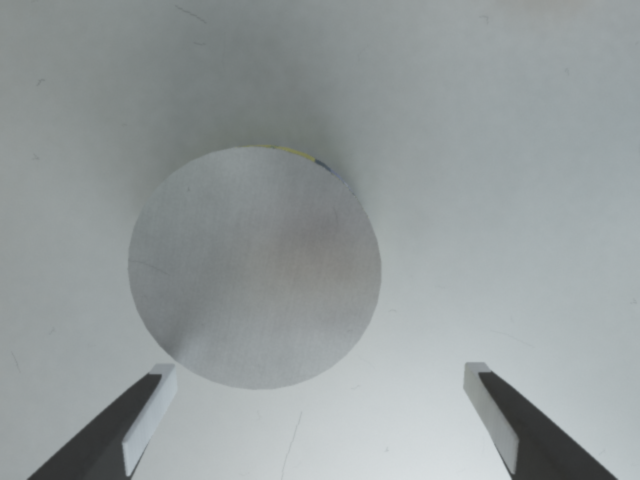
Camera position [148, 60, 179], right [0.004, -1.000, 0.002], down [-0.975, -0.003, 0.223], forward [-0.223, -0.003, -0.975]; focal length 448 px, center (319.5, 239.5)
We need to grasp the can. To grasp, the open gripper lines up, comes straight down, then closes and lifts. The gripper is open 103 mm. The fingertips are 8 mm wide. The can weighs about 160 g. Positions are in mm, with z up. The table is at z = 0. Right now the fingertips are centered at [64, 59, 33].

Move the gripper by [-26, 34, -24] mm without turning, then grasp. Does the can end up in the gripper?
No

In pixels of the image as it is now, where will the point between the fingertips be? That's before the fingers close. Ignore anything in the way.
[240, 402]
